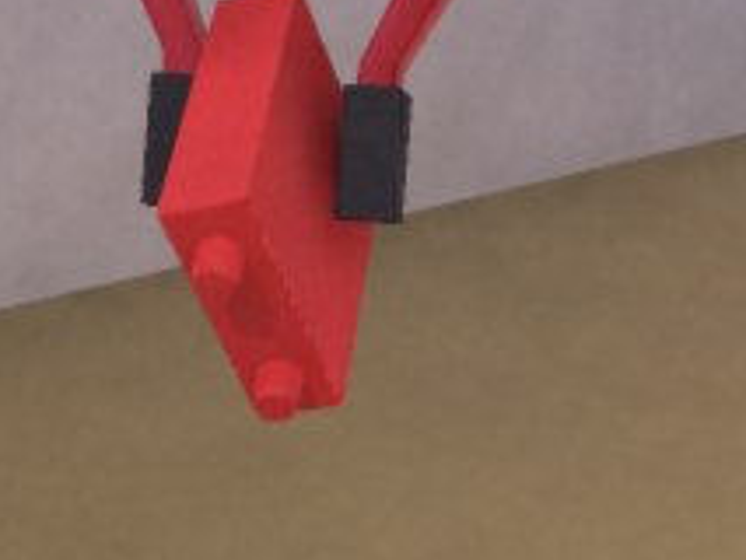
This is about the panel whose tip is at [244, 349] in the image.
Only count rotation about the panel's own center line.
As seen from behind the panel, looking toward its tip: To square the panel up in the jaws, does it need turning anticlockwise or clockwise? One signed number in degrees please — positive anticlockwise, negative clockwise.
+19
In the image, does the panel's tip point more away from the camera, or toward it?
toward
